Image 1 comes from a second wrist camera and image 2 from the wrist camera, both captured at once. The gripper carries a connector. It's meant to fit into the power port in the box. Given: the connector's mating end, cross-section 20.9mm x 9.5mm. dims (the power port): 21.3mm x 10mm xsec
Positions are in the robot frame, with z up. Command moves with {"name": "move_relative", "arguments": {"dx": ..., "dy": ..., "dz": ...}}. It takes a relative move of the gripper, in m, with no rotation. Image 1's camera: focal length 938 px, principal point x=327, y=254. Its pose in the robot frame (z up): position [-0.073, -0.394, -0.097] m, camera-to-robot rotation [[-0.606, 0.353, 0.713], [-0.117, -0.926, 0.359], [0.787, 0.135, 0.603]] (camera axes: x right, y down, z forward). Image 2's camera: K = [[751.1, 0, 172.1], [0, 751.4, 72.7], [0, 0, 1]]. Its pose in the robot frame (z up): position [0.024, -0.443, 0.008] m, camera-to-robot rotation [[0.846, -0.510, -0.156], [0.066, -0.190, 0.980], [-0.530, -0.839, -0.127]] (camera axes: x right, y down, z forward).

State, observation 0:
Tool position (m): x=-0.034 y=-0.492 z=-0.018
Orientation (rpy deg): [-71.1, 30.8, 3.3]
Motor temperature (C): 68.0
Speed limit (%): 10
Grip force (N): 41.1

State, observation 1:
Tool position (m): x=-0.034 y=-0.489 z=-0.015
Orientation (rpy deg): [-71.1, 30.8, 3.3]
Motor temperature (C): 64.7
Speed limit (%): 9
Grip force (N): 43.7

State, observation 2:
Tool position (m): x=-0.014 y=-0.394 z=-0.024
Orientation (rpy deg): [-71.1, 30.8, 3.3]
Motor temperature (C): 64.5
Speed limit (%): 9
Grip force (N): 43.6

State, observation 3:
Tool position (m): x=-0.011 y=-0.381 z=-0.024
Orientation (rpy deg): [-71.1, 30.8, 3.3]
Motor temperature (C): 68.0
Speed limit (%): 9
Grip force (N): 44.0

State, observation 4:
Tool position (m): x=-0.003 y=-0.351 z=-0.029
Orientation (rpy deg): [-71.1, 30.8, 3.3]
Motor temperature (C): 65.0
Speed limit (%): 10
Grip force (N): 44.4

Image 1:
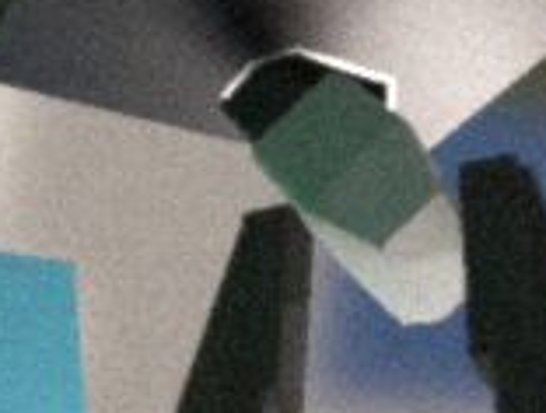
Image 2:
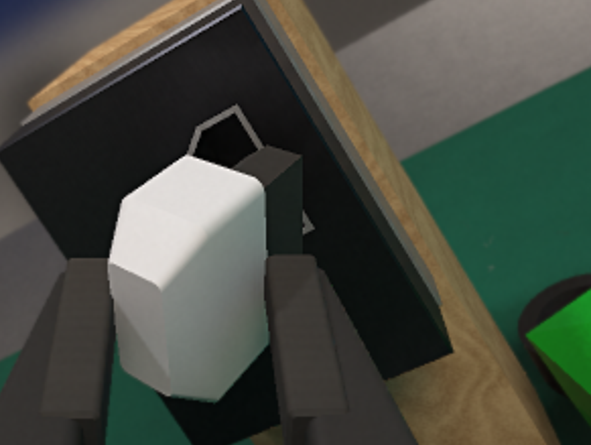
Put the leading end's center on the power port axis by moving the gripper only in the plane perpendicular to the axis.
{"name": "move_relative", "arguments": {"dx": -0.004, "dy": 0.000, "dz": 0.004}}

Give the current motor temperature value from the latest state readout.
65.0 C

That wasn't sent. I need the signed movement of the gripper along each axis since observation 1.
x=0.031 y=0.138 z=-0.014

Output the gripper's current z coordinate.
-0.029
